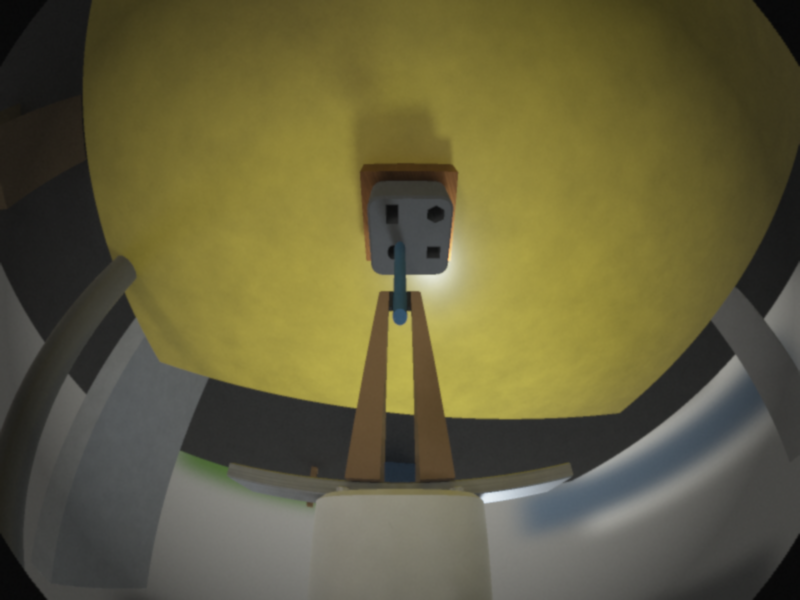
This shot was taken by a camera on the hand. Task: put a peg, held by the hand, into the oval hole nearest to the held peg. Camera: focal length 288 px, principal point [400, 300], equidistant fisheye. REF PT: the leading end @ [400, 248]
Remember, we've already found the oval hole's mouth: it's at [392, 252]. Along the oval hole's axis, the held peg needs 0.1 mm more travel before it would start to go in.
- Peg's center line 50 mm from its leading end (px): [400, 288]
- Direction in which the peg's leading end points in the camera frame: [0.00, -0.64, 0.77]
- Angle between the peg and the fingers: 0.0°
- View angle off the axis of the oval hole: 30.6°
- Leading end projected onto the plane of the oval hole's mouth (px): [400, 248]
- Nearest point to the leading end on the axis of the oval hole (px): [392, 252]
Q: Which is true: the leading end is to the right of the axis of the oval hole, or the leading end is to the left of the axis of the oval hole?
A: Right
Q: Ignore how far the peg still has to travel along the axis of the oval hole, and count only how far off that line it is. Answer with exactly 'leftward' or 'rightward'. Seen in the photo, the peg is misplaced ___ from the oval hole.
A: rightward
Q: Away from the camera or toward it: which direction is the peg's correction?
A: Away from the camera.
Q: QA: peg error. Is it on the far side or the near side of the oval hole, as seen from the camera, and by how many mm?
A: Near side, 3.7 mm
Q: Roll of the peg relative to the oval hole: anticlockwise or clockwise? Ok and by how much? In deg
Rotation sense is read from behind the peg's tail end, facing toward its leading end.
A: Clockwise, 0.4°
